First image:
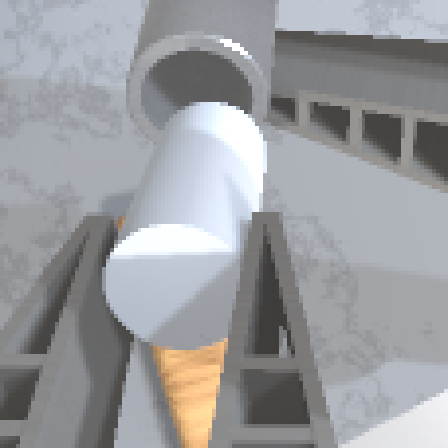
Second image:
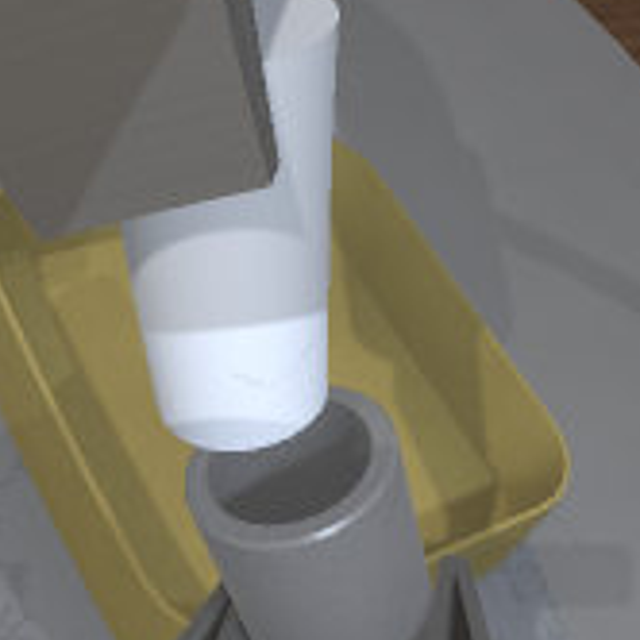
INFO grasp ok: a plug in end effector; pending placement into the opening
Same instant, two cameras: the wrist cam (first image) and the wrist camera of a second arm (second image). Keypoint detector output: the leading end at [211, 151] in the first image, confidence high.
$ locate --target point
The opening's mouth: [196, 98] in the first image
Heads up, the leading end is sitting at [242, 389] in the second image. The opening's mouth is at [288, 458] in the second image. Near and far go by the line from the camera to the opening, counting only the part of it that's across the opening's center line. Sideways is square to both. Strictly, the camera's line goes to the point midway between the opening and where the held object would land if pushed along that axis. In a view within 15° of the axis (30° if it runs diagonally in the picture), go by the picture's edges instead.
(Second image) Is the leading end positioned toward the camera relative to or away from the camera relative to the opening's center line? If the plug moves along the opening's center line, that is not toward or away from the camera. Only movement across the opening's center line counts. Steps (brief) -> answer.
The second image: leading end at [242, 389], opening at [288, 458]
The first image: leading end at [211, 151], opening at [196, 98]
Let g be the gap along the axis, d the offset away from the second image's camera, and s the offset to the right in the second image
s ≈ -1.9 mm
In the second image it looks 6.6 mm out along the axis: 0.72 g + 0.69 d + 0.01 s = 6.6
In the first image it looks 3.2 mm across the axis (right is positive): -0.82 d - 0.57 s = 3.2
Solving: g = 11.7 mm, d = -2.6 mm
So: Toward
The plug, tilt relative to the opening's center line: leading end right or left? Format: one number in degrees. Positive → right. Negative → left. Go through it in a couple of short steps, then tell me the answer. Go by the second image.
Leading end at [242, 389]
10 mm back along its center line: [232, 290]
If it were straight, that would be at [211, 293]
The difference has a component of 20.7 px right
At about 13.19 px/mm, that's 20.7 / 13.19 = 1.6 mm
Its tail end leans asin(1.6 / 10) = 9° that way, so its leading end points left
So: -9
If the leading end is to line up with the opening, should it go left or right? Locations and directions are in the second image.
Right
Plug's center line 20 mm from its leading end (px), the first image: [191, 231]
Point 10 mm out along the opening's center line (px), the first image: [189, 140]
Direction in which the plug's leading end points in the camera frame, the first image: [-0.08, -0.53, 0.85]
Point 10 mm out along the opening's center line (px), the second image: [262, 377]
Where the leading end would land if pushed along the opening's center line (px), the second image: [275, 484]
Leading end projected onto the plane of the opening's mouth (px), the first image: [219, 102]
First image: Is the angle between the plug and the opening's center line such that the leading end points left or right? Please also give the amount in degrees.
3 deg right
